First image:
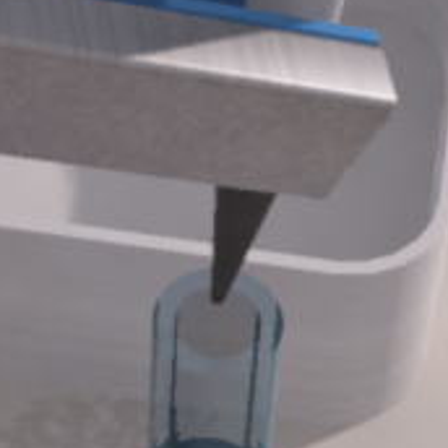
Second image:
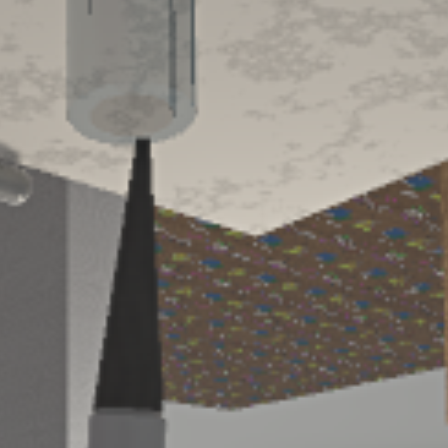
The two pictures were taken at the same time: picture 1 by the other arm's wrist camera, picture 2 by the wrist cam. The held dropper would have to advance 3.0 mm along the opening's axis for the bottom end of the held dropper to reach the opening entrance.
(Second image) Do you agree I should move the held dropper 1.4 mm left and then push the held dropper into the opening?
Not yet. Tilt the held dropper's tail end 4 degrees right and 5 degrees towards the camera, pivoting on its tip. Then make that move, and slide it straight in.
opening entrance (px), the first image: (217, 321)
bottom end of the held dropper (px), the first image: (217, 298)
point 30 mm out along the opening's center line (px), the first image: (228, 178)
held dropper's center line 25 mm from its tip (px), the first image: (246, 187)
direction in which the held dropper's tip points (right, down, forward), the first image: [-0.13, 0.56, 0.81]
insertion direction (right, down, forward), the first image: [-0.04, 0.60, 0.80]
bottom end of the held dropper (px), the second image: (143, 139)
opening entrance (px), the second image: (131, 116)
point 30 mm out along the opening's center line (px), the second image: (133, 349)
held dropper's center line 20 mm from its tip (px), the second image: (134, 298)
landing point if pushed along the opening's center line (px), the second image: (143, 116)
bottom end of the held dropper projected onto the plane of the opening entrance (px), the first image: (216, 312)

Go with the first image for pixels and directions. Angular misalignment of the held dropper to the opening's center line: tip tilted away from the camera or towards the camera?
away

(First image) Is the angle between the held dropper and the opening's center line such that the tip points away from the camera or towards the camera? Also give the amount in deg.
2 degrees away
